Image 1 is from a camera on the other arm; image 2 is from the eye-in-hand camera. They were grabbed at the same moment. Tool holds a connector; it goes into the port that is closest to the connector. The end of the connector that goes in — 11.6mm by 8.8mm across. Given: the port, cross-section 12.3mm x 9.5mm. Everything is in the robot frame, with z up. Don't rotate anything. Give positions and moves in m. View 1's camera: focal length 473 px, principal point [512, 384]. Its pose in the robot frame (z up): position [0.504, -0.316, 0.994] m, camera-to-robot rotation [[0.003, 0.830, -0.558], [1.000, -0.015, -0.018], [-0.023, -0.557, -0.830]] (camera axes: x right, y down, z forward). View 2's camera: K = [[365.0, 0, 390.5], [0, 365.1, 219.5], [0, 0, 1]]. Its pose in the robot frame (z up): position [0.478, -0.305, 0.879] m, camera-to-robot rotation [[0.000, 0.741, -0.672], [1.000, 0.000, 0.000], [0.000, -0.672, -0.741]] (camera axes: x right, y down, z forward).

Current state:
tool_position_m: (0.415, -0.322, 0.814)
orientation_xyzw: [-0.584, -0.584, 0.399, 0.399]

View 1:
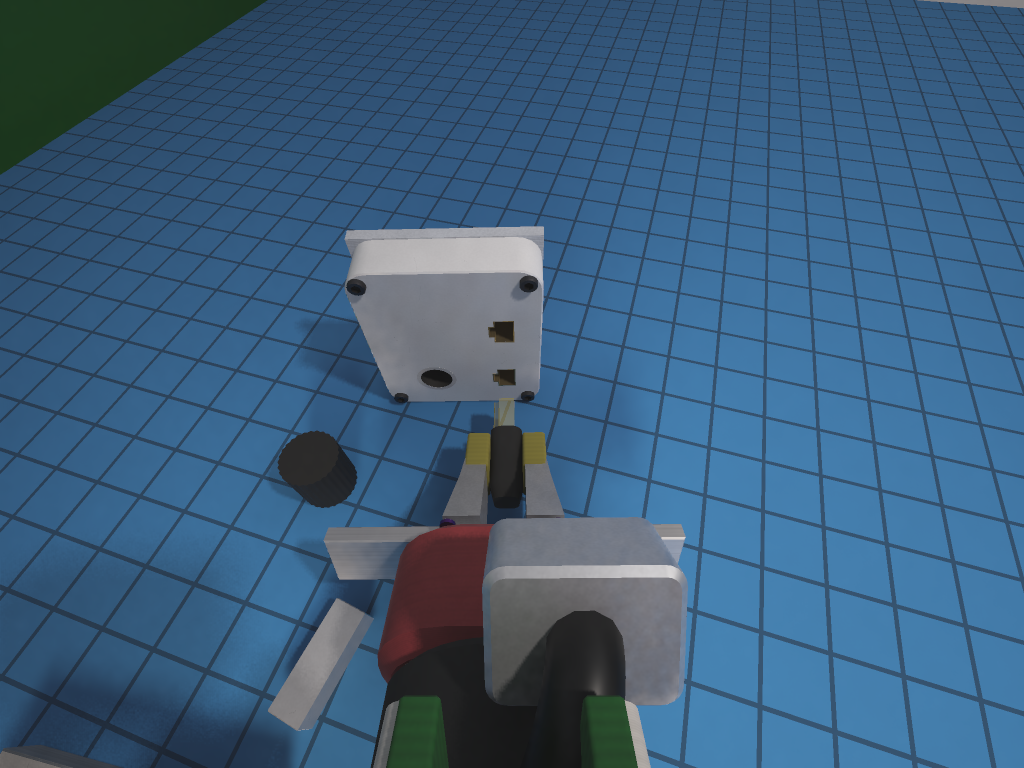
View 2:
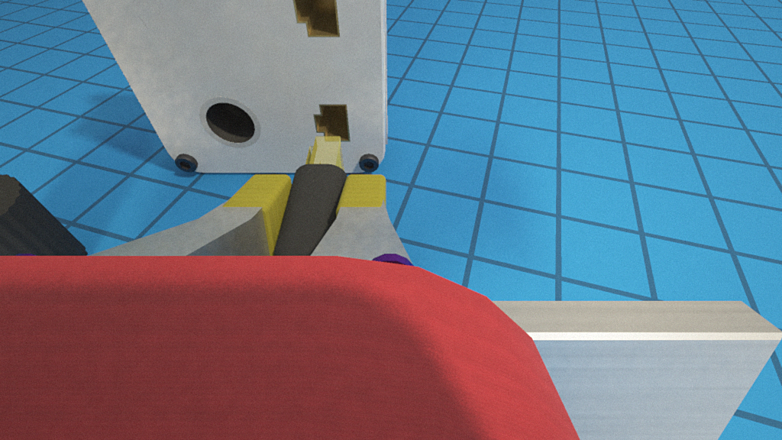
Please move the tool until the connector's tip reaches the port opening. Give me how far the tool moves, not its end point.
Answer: (-0.015, 0.000, 0.000)
